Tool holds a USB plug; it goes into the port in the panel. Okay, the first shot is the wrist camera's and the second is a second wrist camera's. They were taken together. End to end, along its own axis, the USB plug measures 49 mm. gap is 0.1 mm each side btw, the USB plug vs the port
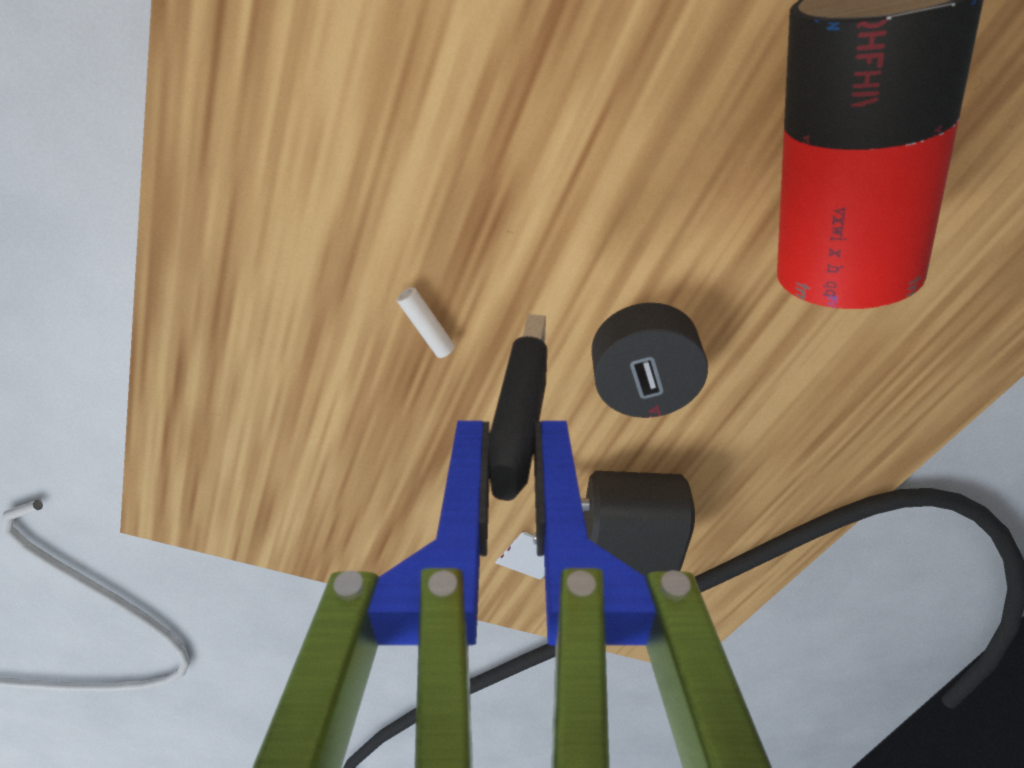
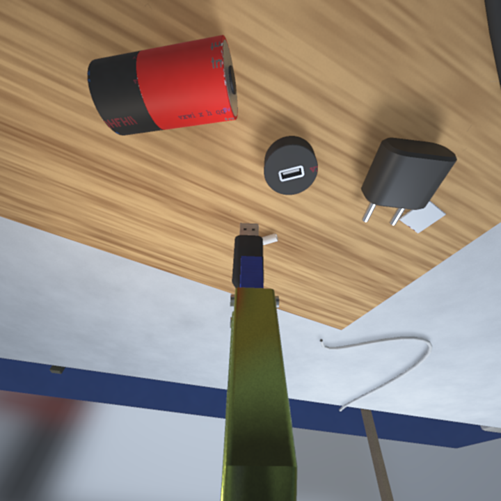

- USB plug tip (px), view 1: (536, 333)
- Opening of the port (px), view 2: (291, 173)
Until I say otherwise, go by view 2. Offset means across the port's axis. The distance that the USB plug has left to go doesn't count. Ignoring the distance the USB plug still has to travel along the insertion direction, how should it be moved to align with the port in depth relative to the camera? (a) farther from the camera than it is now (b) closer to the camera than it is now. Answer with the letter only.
b
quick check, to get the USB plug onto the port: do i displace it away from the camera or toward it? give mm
toward the camera, 29 mm
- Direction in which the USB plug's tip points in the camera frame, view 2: [0.01, -0.78, 0.63]
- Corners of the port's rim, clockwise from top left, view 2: (280, 172), (301, 167), (302, 174), (282, 179)
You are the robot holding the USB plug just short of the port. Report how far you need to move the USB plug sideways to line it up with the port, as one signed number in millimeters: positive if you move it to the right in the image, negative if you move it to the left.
+26 mm
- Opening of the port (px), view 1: (646, 378)
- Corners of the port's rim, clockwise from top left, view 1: (633, 364), (650, 359), (659, 391), (643, 396)
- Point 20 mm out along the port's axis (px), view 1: (657, 425)
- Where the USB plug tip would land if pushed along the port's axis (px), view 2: (250, 214)
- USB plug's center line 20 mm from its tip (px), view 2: (248, 249)
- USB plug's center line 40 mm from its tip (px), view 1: (510, 450)
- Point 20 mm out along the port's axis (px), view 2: (293, 190)
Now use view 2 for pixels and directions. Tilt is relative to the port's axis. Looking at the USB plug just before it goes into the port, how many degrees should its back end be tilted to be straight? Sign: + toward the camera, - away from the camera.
+8.2°
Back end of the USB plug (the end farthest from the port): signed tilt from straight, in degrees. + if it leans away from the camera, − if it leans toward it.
8.2°
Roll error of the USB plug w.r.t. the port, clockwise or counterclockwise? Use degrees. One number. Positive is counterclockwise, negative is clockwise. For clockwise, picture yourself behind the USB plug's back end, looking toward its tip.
-20.2
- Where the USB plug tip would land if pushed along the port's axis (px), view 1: (536, 308)
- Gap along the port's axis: 12 mm
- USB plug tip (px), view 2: (249, 225)
